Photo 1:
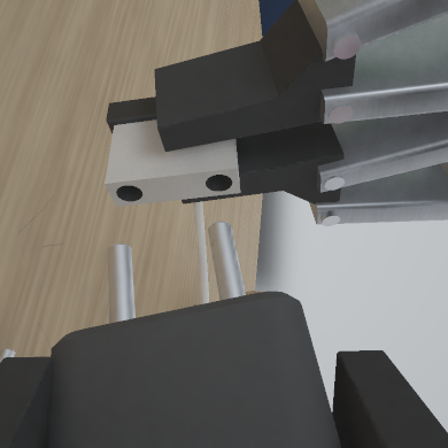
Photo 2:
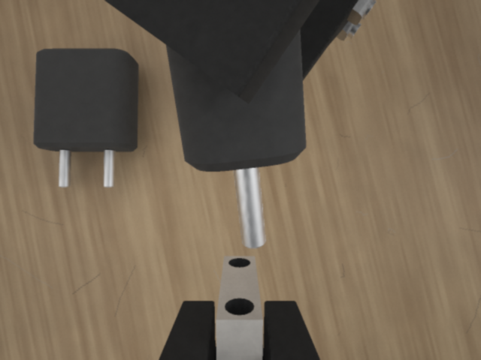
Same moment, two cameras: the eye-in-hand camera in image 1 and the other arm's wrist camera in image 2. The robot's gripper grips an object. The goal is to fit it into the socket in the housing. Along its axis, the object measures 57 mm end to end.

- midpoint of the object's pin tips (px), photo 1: [169, 236]
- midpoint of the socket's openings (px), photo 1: [173, 188]
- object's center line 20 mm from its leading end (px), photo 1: [181, 348]
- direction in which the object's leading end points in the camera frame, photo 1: [-0.15, -0.80, 0.58]
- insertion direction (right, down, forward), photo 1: [-0.02, -0.75, 0.66]
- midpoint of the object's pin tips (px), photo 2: [250, 223]
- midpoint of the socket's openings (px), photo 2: [239, 281]
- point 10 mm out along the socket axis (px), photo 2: [239, 237]
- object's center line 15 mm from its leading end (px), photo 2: [243, 154]
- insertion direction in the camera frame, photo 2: [0.00, 0.99, 0.14]
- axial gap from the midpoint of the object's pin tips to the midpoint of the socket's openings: 13.2 mm
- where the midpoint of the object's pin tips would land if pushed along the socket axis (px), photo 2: [250, 281]
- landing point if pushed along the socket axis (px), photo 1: [171, 181]
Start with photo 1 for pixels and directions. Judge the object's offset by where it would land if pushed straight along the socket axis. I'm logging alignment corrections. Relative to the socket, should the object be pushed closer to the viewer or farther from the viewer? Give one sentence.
It should be pushed farther from the viewer.
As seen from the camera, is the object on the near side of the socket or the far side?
near
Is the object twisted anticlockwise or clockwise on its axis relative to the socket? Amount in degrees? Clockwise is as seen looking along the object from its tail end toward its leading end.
1 degree anticlockwise
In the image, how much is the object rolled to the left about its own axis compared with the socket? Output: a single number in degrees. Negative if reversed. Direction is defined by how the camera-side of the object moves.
+1
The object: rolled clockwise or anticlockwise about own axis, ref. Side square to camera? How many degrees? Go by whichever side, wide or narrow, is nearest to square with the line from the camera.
11 degrees anticlockwise
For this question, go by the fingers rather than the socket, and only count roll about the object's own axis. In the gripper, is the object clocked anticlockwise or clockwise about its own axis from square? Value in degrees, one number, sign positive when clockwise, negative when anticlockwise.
-11
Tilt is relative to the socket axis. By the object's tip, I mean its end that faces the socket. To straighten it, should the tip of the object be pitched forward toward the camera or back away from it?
The tip should be pitched back away from the camera.
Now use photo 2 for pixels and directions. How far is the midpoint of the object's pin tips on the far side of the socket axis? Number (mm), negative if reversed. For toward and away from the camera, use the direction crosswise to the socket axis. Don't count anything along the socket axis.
+0.1
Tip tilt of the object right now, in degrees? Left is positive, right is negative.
-6°
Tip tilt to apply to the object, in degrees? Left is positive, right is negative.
+6°
